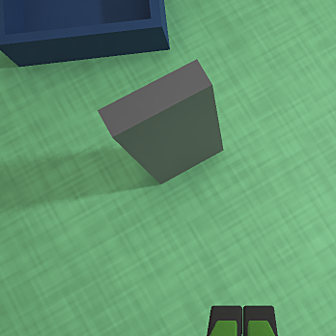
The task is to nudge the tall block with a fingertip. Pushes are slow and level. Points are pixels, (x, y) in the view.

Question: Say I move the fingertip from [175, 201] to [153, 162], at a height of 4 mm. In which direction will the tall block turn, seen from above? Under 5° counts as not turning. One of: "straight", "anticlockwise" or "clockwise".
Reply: clockwise
